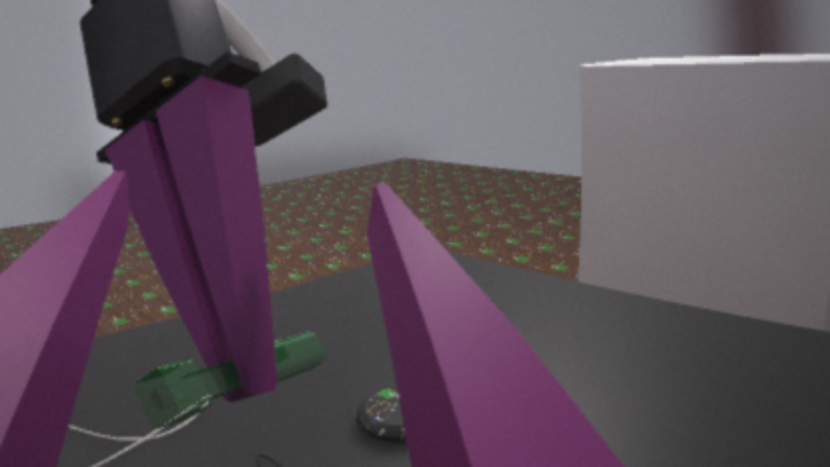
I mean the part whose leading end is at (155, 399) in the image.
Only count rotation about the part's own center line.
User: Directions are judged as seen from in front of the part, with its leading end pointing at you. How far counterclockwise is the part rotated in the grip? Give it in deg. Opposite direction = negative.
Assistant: 11
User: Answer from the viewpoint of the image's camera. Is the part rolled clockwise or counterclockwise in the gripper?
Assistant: counterclockwise
